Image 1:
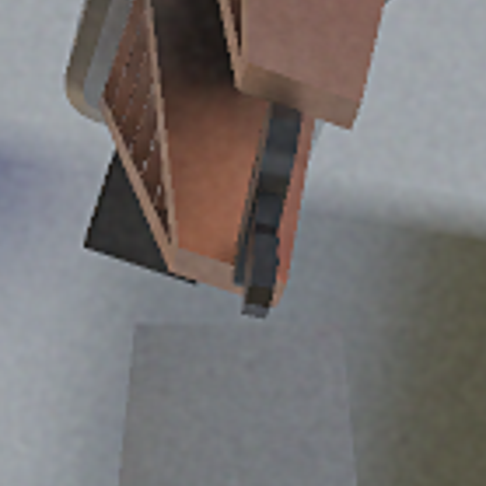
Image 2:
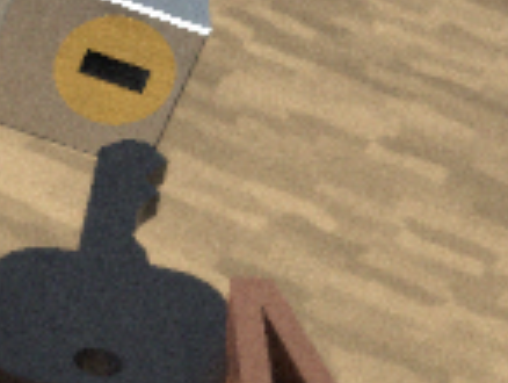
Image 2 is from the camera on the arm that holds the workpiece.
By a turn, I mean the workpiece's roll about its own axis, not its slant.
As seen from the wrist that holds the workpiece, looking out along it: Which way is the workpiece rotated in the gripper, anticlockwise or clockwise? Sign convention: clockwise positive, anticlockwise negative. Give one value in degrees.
+8
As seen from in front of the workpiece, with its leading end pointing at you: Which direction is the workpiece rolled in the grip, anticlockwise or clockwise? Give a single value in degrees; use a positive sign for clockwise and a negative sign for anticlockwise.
-8
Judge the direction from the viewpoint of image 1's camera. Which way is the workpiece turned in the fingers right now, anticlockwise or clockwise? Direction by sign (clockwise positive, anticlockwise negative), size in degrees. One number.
-8
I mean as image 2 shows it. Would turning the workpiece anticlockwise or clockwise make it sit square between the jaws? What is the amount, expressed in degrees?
Anticlockwise, 8°
